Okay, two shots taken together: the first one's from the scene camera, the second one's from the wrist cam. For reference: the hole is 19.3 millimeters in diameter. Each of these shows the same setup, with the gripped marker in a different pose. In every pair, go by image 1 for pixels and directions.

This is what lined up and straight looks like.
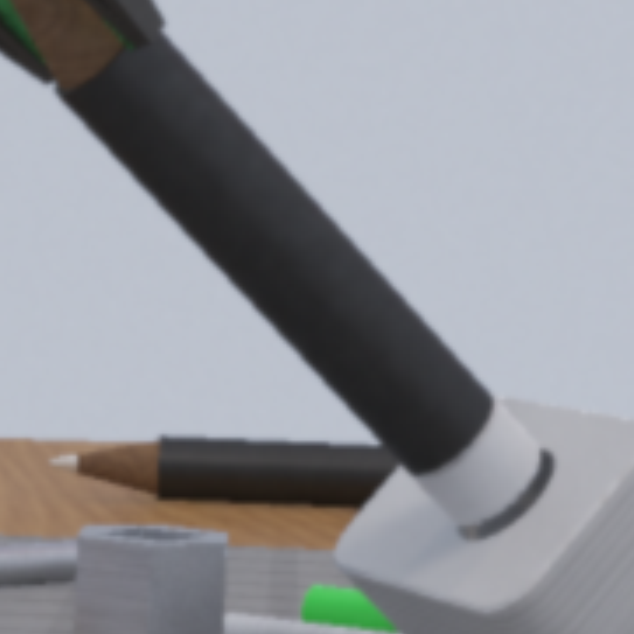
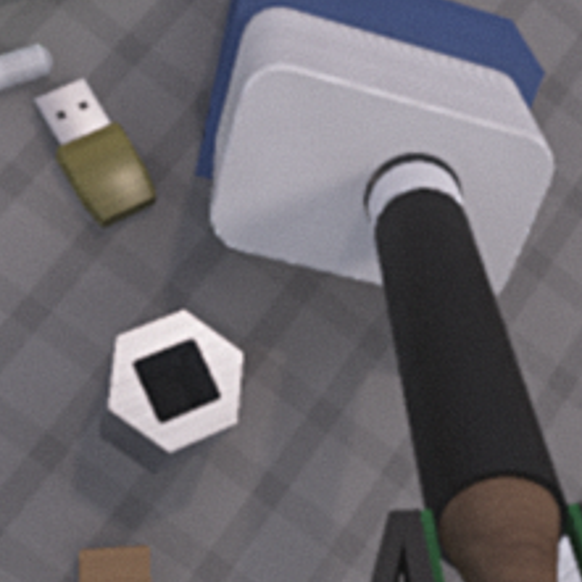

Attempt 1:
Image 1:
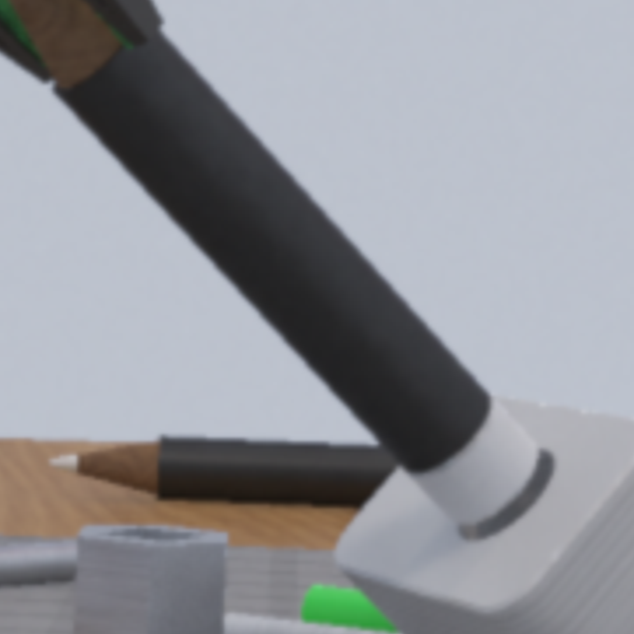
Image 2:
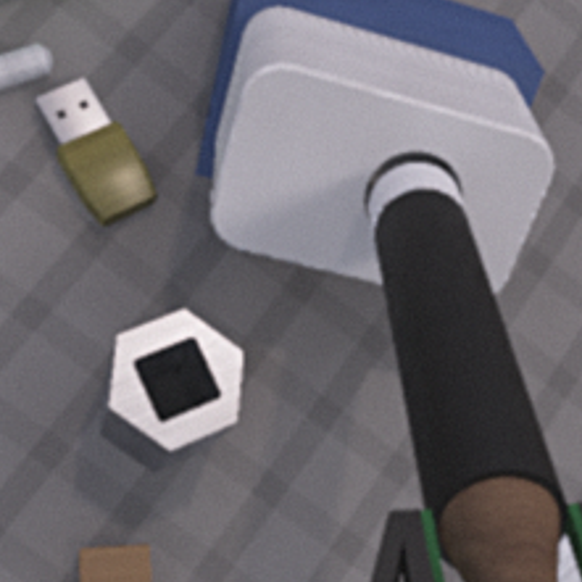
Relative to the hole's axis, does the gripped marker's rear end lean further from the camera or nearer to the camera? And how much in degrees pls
0°

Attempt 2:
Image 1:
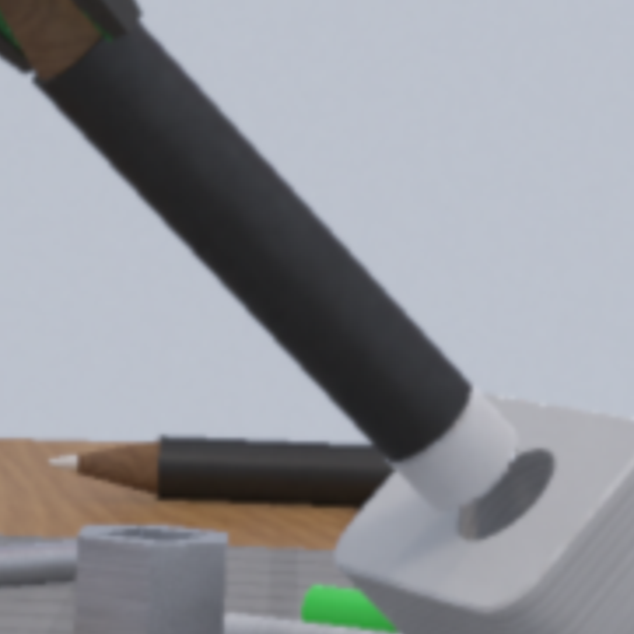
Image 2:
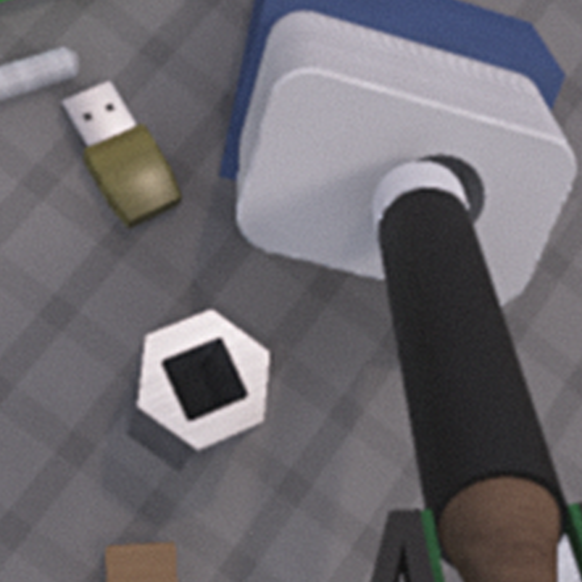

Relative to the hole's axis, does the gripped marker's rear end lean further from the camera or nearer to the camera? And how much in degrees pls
0°
